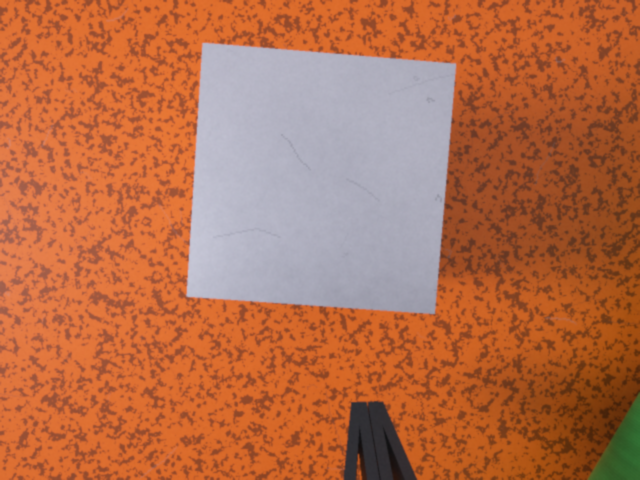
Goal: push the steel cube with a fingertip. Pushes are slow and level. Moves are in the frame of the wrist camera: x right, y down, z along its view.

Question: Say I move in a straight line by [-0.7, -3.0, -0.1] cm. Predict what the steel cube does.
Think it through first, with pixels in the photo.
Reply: The push goes from [366, 413] to [331, 261].
In the photo, it goes mostly up.
The center of mass is at [318, 190].
The push's line passes through the center of mass.
Pushing up, through the center of mass, slides it with almost no turn.
Answer: It slides along with almost no turn.
